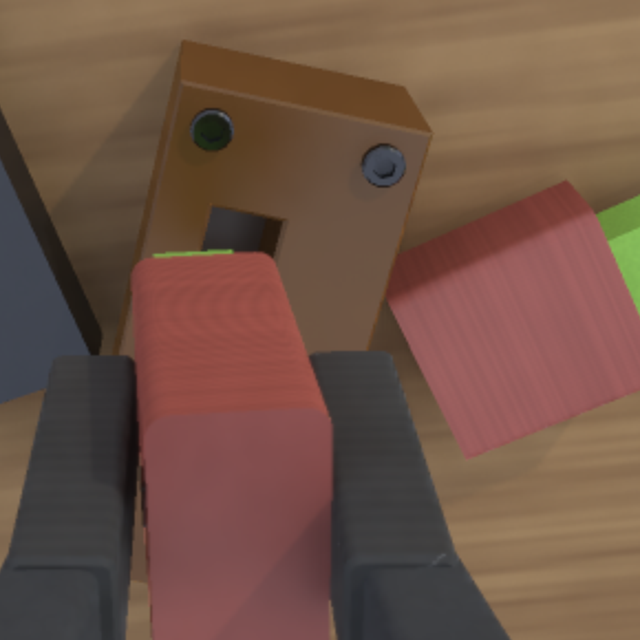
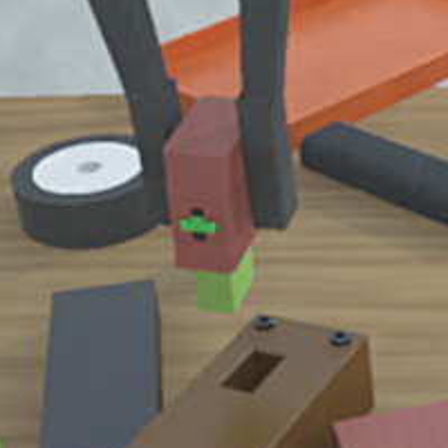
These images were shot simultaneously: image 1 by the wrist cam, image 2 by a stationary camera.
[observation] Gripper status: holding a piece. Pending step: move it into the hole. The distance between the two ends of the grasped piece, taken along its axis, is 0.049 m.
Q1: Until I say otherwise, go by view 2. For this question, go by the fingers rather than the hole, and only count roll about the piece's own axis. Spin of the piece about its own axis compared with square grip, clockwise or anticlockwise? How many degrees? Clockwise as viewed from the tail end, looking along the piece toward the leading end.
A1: 0°
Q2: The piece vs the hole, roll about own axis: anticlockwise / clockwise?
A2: Anticlockwise
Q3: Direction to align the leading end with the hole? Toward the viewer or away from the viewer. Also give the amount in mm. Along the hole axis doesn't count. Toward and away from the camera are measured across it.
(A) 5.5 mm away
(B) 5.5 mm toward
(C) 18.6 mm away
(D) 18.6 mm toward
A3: B
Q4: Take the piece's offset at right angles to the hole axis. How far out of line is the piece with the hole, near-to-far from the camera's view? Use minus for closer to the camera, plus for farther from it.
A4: +5.5 mm
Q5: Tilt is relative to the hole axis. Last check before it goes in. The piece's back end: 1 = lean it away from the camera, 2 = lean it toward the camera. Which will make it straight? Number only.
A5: 1
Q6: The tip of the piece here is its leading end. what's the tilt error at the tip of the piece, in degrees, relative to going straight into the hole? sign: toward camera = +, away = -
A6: -2°
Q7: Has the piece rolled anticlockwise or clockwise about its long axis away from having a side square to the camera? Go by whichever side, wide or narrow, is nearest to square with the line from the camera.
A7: Clockwise
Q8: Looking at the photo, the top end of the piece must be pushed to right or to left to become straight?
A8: left
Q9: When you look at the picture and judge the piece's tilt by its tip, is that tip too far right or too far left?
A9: The tip is too far left.
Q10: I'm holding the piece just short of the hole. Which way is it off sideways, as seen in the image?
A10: Left.
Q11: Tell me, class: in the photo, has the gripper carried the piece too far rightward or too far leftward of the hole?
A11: It has carried it too far leftward.
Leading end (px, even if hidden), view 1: (194, 314)
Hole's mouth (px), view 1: (232, 274)
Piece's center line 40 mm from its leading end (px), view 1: (229, 508)
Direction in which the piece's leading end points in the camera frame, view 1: [-0.03, -0.33, 0.94]
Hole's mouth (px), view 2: (252, 369)
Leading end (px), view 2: (226, 295)
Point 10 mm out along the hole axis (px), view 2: (247, 338)
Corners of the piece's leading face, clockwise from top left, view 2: (218, 276), (251, 280), (233, 315), (199, 311)
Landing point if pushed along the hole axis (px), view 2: (236, 360)
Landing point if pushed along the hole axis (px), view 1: (194, 249)
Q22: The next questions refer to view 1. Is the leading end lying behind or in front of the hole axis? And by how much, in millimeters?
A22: In front, 3.9 mm
